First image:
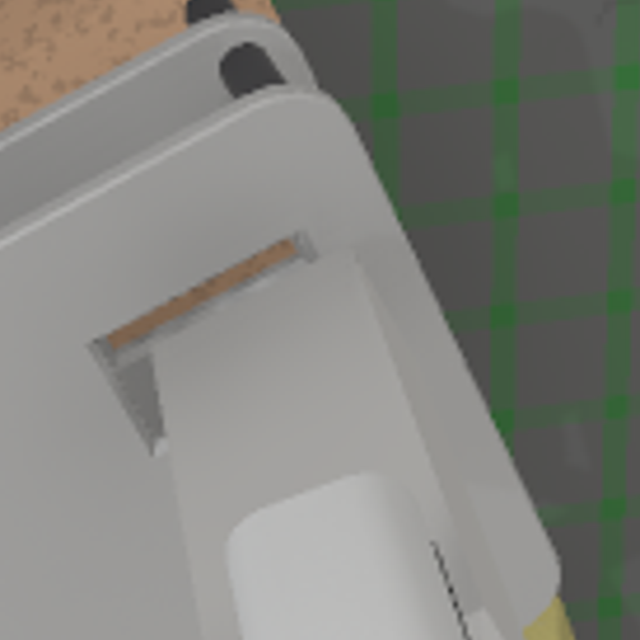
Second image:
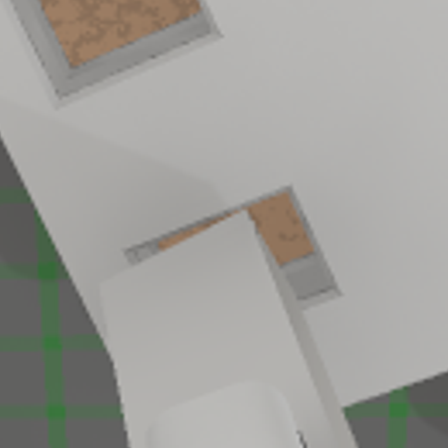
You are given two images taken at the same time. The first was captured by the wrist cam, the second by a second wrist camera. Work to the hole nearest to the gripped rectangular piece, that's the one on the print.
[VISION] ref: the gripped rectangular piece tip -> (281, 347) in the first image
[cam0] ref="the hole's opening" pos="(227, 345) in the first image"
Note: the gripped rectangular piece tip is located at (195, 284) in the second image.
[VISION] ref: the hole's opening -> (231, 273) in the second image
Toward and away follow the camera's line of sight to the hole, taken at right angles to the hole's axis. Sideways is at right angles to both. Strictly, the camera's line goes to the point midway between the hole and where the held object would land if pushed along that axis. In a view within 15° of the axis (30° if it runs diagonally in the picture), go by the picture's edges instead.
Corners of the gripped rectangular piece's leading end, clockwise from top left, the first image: (165, 344), (341, 254), (396, 349), (223, 436)
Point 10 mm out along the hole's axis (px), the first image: (260, 408)
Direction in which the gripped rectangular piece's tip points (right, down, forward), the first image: [0.01, -0.43, 0.90]
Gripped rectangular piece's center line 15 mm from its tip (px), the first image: (305, 430)
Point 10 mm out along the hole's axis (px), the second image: (229, 303)
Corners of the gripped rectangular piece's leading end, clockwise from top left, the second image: (110, 282), (239, 216), (280, 286), (152, 349)
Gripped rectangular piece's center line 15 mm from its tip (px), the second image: (213, 345)
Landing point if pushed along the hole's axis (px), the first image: (273, 332)
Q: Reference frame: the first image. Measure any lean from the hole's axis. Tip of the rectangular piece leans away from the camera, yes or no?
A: Yes
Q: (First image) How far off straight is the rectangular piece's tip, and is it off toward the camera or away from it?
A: 11°, away from the camera
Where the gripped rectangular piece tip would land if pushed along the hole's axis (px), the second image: (196, 277)
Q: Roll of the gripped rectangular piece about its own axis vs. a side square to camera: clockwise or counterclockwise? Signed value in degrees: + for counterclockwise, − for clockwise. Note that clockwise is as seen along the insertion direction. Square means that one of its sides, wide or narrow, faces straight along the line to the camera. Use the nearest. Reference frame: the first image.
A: 13
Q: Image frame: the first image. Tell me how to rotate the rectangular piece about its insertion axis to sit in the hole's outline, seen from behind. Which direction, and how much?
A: Clockwise, 3 degrees
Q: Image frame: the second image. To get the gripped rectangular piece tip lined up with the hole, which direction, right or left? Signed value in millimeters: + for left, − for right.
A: -4
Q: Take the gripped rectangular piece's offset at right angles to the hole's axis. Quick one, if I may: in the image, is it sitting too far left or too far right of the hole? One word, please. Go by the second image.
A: left
